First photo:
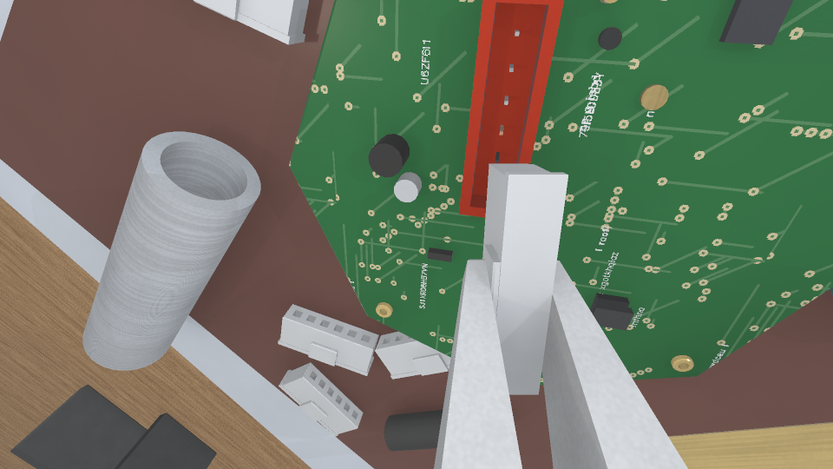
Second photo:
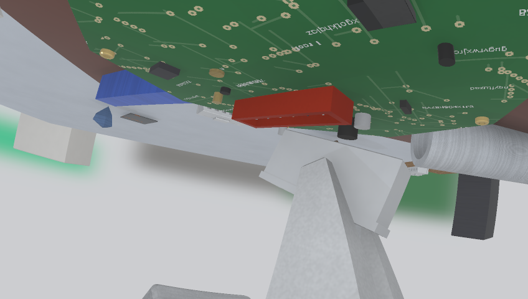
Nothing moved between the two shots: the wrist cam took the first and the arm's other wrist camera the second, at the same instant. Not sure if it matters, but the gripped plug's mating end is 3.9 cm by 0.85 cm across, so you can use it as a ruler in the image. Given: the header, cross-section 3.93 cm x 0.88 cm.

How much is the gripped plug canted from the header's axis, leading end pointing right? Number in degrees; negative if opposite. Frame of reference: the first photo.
-13

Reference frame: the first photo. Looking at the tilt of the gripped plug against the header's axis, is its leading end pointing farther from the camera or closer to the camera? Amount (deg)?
12° farther

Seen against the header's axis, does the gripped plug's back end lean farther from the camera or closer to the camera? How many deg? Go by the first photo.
12° closer

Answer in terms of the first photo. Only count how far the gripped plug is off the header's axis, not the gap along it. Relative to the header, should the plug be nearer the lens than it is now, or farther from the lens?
Nearer

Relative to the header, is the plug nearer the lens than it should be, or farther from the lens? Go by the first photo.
Farther

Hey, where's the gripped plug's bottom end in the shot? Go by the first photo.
[502, 257]

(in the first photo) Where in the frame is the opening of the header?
[503, 120]

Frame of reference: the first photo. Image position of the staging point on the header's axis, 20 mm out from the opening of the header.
[501, 153]

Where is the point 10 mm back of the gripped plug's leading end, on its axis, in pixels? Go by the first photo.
[514, 278]

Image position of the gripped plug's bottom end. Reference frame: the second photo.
[342, 147]

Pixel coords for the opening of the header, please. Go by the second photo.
[285, 121]

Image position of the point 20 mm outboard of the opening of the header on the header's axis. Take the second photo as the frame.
[276, 178]

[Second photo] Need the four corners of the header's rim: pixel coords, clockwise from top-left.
[239, 120], [327, 114], [342, 123], [255, 126]

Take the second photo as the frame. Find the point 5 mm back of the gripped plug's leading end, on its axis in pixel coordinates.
[334, 164]

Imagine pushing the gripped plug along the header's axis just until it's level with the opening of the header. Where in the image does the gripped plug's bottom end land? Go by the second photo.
[346, 113]

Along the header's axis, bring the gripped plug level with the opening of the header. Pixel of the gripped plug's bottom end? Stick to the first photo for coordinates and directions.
[503, 234]
